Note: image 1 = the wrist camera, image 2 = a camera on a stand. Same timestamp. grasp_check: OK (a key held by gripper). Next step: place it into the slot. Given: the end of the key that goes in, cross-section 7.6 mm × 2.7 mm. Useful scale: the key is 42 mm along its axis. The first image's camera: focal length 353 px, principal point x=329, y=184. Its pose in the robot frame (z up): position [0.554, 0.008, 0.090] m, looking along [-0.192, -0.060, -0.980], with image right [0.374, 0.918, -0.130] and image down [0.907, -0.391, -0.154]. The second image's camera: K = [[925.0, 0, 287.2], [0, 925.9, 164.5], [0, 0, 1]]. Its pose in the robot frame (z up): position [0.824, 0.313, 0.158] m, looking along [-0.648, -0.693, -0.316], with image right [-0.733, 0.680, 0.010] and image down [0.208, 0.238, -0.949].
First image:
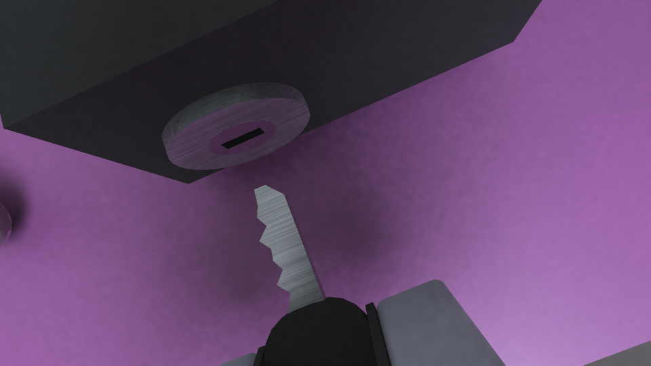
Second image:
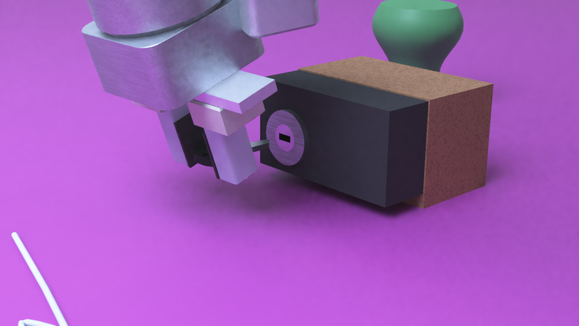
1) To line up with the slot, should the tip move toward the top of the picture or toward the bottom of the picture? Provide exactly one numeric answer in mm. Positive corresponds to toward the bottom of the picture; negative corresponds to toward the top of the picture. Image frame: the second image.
-0.2

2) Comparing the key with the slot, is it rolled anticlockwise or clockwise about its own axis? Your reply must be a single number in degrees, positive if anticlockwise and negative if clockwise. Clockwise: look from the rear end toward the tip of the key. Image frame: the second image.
0.0
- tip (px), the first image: x=261, y=188
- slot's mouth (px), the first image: x=243, y=138
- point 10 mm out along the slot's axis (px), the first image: x=260, y=185
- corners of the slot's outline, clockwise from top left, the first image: x=220, y=144, x=259, y=127, x=265, y=132, x=227, y=148
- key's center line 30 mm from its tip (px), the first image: x=320, y=346
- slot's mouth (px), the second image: x=284, y=137
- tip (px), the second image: x=268, y=142
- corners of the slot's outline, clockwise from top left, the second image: x=279, y=132, x=290, y=136, x=290, y=143, x=279, y=139
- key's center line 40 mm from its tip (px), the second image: x=203, y=159
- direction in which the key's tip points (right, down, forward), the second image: [0.73, -0.21, 0.65]
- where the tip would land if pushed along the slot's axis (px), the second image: x=284, y=138
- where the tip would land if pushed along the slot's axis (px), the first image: x=243, y=138
